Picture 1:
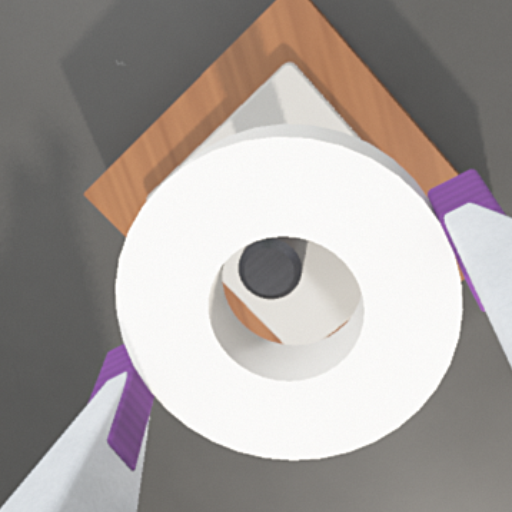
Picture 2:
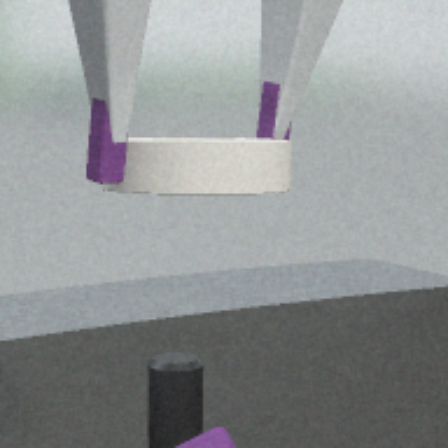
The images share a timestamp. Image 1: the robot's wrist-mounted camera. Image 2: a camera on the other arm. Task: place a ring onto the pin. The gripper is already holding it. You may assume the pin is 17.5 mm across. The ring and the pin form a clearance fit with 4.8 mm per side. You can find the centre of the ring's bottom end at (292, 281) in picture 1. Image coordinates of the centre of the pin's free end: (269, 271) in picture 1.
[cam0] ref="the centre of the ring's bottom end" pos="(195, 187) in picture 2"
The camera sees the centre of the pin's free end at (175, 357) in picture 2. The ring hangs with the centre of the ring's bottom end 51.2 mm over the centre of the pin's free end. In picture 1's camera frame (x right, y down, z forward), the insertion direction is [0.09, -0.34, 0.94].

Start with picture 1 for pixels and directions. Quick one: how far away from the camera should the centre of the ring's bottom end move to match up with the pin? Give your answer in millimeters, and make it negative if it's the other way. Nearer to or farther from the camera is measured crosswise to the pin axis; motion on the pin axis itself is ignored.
18.4
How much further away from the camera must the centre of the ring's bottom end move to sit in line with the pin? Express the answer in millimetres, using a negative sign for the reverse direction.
18.4
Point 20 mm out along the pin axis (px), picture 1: (260, 299)
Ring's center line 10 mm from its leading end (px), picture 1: (287, 300)
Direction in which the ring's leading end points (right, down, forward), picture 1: [0.09, -0.34, 0.94]
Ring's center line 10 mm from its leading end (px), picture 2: (195, 156)
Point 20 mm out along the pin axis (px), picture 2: (175, 294)
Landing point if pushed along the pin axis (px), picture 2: (194, 344)
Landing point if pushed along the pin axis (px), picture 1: (307, 213)
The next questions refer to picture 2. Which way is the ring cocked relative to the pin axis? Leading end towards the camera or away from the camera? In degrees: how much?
0°
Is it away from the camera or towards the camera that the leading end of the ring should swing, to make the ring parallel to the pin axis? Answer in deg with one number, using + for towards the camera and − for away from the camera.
0
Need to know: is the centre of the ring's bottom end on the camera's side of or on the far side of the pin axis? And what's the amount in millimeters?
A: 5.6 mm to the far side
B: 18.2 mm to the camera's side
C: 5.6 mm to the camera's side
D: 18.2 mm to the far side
D
